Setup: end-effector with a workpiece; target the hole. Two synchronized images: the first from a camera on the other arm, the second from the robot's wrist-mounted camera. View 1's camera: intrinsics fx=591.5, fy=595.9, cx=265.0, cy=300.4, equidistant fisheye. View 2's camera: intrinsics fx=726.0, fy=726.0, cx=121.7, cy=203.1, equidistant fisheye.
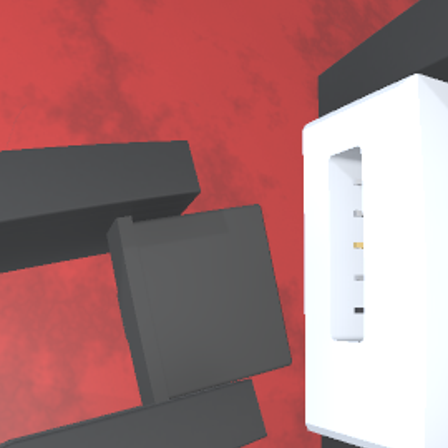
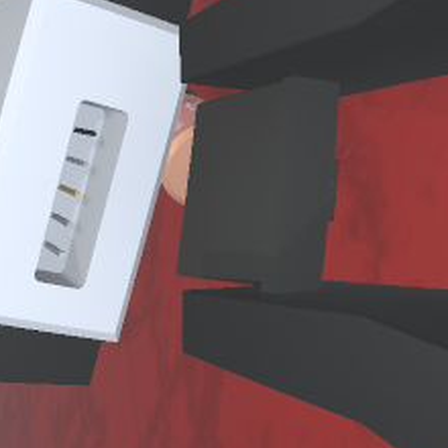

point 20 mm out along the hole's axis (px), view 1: (200, 236)
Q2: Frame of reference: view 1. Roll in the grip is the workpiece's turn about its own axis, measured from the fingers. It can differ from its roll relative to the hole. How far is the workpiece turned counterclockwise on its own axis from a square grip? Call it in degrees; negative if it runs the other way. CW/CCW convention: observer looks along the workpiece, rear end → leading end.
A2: -9
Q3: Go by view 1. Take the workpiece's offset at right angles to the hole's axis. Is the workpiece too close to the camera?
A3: No.
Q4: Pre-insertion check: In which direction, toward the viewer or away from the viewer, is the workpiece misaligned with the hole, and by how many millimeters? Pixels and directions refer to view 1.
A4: Away from the viewer, 16.3 mm
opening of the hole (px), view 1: (346, 244)
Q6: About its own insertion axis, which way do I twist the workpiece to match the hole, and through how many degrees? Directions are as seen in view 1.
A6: Clockwise, through 3 degrees.
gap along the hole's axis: 2.5 mm
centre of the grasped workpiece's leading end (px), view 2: (206, 191)
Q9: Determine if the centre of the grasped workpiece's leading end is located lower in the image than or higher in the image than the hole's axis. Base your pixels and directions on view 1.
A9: lower
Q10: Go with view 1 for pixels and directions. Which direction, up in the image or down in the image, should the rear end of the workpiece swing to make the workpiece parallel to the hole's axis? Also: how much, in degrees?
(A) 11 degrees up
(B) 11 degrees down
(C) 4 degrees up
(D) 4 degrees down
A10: A
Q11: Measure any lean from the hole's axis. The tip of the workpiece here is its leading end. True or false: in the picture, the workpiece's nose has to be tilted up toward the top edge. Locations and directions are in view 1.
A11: False
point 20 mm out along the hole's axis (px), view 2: (145, 224)
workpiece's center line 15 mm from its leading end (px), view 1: (174, 305)
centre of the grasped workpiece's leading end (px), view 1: (267, 285)
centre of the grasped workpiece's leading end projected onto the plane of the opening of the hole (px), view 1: (281, 286)
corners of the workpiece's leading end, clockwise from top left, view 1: (241, 211), (261, 202), (294, 365), (272, 363)
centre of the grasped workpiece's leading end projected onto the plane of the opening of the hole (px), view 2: (197, 189)
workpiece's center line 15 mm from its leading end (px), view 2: (272, 186)
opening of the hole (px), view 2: (81, 196)
